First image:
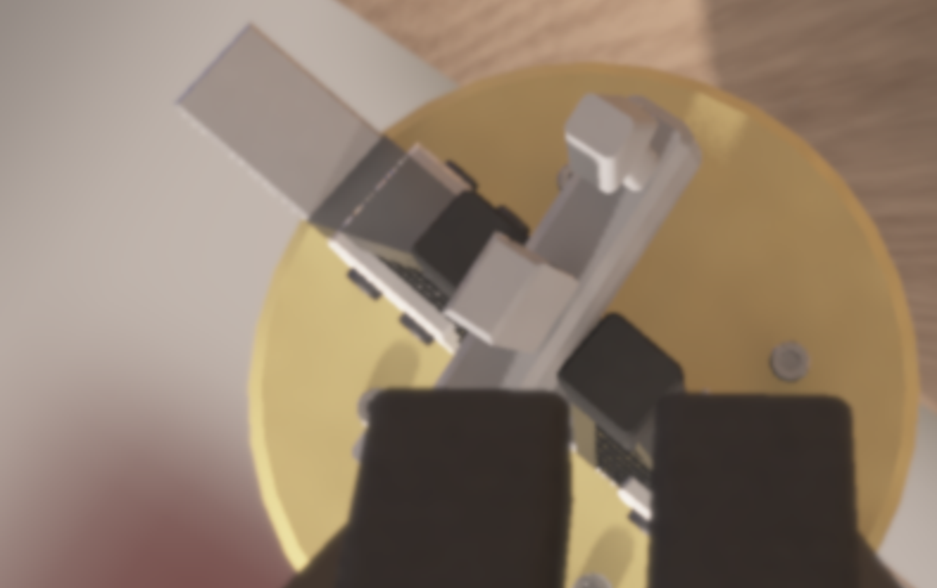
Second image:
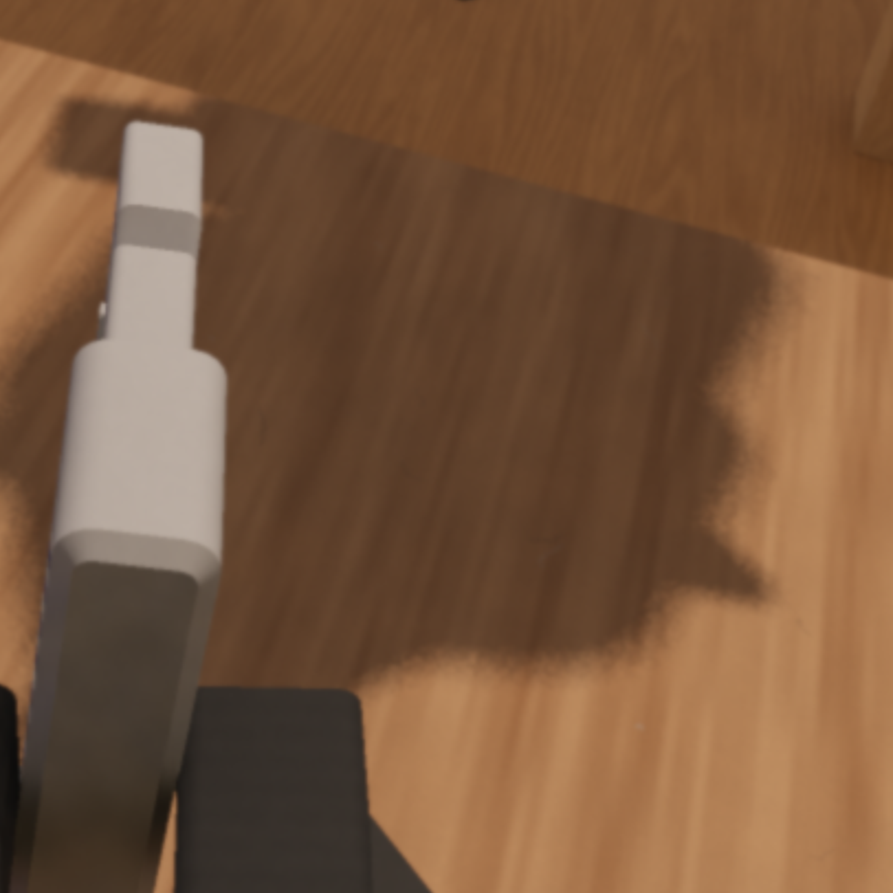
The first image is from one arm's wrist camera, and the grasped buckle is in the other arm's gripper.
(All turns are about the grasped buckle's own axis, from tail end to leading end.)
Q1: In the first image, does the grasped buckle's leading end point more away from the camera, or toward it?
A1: Toward

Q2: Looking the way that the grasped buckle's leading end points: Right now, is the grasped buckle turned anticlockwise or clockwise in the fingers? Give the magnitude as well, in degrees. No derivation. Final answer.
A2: 7 deg clockwise
